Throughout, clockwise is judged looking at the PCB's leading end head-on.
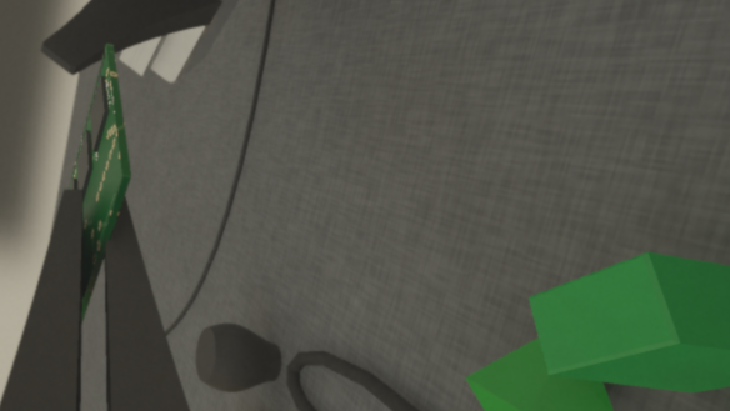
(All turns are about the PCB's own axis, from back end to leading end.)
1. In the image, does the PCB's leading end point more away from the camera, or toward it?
away
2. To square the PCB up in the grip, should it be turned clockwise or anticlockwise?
clockwise
